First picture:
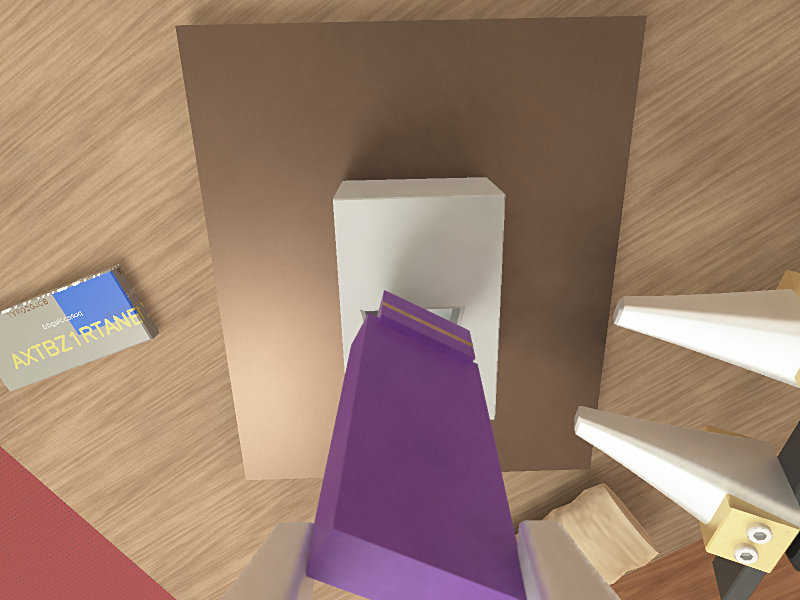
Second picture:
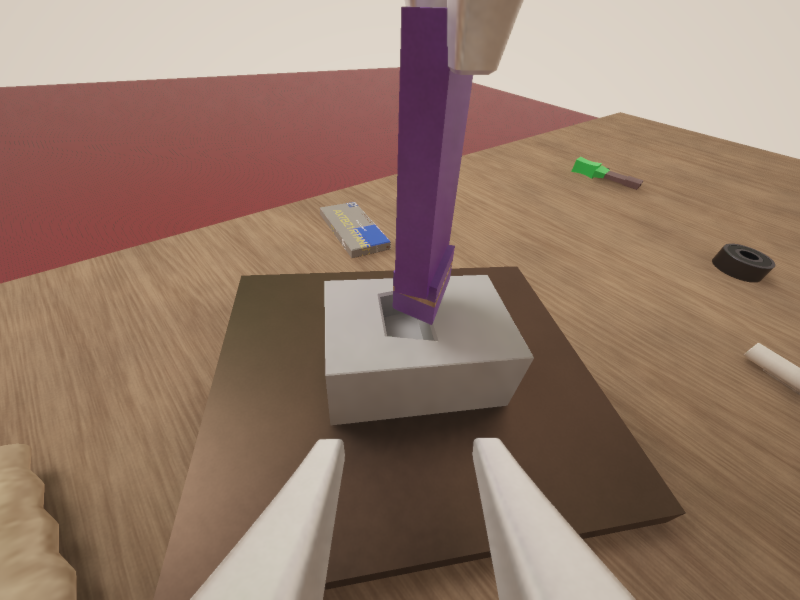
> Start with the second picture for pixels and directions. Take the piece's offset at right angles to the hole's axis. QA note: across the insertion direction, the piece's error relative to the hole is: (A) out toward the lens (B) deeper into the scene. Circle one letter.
B
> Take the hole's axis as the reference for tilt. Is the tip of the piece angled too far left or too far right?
Too far right
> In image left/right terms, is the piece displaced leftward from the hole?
No
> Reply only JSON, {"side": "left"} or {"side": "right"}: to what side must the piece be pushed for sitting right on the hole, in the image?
{"side": "left"}
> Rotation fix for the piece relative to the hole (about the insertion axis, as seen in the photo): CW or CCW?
CCW
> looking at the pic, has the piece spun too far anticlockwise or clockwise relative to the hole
clockwise
